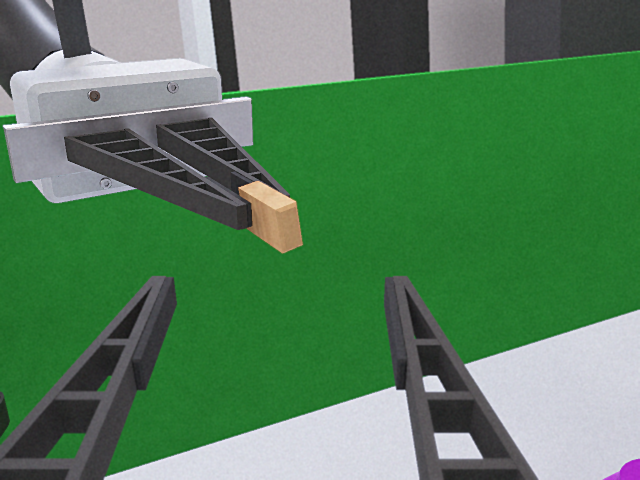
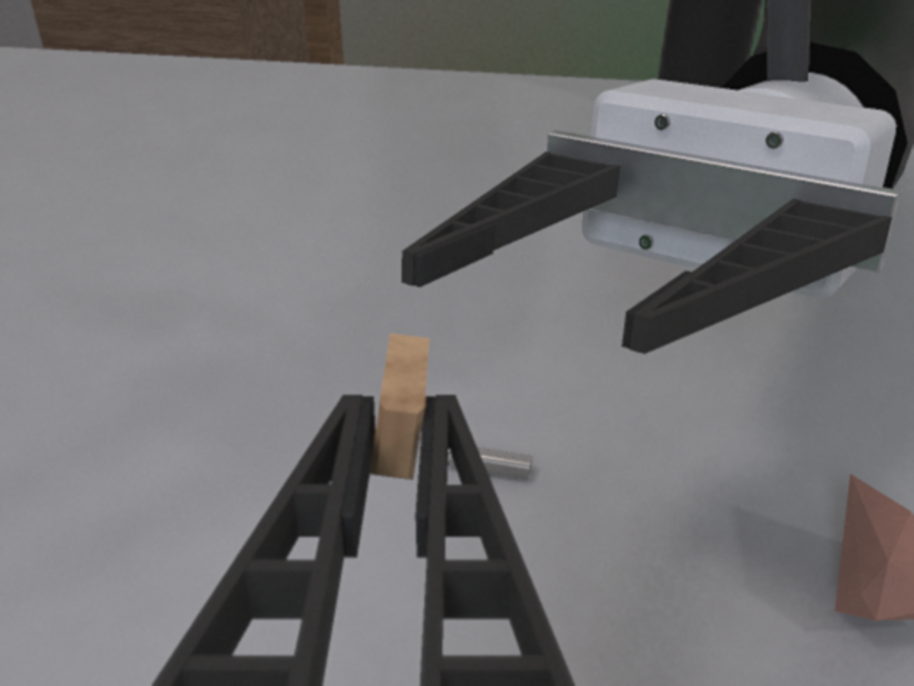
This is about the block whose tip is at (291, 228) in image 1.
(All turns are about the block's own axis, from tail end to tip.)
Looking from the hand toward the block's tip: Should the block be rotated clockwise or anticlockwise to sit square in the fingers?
Anticlockwise
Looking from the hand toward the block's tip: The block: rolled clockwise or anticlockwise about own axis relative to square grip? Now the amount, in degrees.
Clockwise, 8.6 degrees
